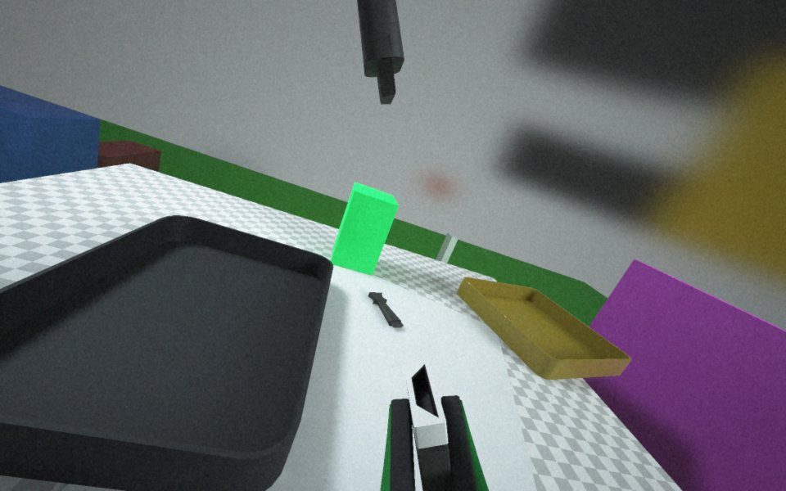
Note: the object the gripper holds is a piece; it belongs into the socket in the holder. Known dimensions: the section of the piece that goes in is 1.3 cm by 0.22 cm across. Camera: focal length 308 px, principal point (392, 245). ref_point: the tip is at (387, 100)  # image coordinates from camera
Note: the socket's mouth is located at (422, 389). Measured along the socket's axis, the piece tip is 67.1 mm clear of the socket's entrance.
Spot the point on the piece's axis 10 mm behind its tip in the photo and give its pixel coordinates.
(379, 38)
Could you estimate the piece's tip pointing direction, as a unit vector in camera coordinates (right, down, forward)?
[0.13, 0.95, 0.30]
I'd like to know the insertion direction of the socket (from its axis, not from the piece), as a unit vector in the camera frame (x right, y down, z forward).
[0.13, 0.94, 0.30]
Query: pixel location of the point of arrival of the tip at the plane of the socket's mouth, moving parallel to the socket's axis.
(422, 391)
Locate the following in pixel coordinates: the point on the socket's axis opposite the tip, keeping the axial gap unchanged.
(387, 100)
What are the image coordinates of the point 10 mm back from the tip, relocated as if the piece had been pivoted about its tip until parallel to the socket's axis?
(379, 38)
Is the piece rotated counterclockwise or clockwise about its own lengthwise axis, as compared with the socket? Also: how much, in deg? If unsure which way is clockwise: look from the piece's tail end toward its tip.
0 degrees
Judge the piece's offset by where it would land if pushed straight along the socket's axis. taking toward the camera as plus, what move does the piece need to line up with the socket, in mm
-0.7 mm
